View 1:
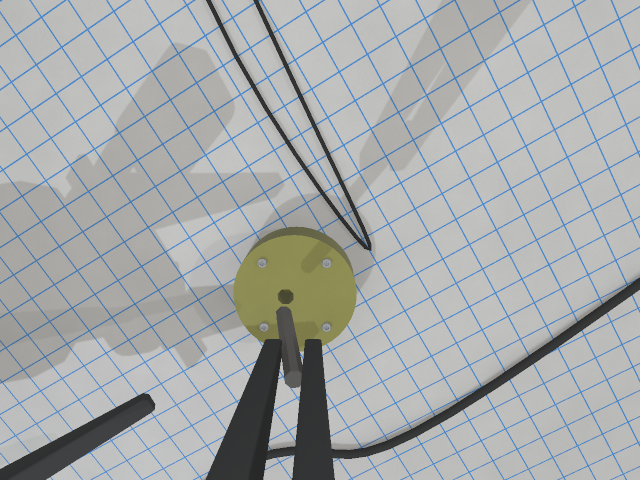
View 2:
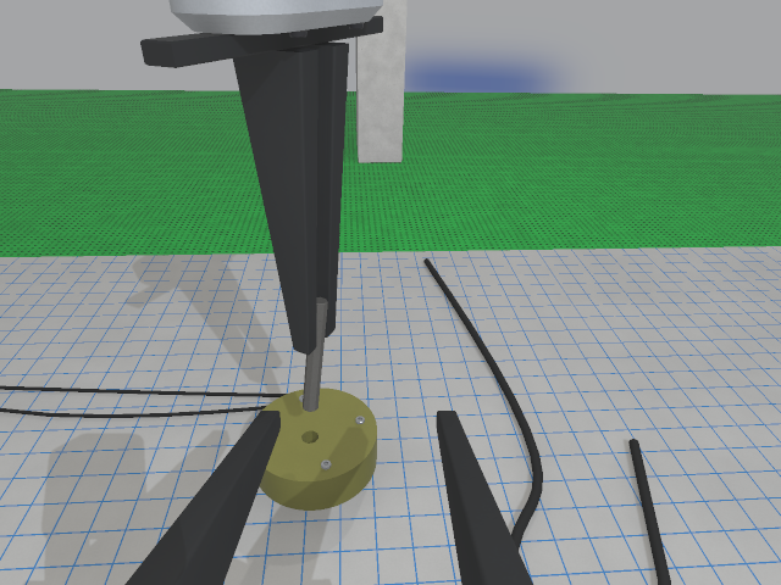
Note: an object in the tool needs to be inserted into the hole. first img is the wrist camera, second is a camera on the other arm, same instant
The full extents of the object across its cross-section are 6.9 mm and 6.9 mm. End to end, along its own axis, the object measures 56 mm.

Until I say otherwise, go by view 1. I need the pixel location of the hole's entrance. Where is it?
(285, 296)
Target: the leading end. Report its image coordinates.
(283, 313)
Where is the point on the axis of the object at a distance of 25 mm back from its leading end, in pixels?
(287, 338)
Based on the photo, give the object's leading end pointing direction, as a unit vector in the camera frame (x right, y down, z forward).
[-0.14, -0.27, 0.95]
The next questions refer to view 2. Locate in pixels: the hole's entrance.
(310, 437)
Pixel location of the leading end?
(310, 407)
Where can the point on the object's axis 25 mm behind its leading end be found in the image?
(314, 362)
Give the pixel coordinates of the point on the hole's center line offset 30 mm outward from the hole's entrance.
(306, 390)
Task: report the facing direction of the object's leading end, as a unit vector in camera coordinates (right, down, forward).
[-0.13, 0.90, 0.42]
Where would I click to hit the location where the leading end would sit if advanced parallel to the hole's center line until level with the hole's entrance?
(312, 436)
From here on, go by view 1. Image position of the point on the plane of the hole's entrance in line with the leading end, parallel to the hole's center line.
(286, 298)
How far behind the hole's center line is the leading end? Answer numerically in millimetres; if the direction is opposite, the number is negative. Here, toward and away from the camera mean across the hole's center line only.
0.8
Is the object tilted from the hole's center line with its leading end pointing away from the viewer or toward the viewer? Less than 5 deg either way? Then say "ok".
ok
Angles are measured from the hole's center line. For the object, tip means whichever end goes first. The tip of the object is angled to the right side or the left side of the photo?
It is angled to the left side.
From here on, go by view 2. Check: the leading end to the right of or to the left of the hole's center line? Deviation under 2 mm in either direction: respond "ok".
ok
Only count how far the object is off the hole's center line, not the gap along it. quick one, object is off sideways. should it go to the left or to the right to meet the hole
to the left
